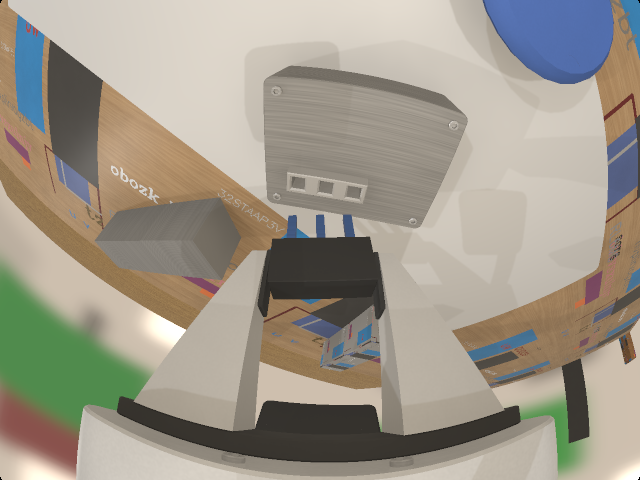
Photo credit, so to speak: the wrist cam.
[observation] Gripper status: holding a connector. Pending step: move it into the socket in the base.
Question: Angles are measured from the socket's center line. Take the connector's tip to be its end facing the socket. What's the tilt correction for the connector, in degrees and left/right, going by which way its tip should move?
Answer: 10.4° right

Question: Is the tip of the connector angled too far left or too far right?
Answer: Too far left

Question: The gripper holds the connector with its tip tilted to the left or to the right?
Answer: The tip is tilted to the left.

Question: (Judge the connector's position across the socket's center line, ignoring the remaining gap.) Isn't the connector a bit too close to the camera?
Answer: No

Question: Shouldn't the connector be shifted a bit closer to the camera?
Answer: Yes

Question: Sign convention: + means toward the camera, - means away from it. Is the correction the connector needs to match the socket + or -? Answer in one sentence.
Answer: The correction is +.

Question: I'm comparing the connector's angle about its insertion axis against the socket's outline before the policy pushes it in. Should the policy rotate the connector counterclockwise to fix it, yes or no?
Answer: No.

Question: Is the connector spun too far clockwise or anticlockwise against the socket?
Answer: anticlockwise

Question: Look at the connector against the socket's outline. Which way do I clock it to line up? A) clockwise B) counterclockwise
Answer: A
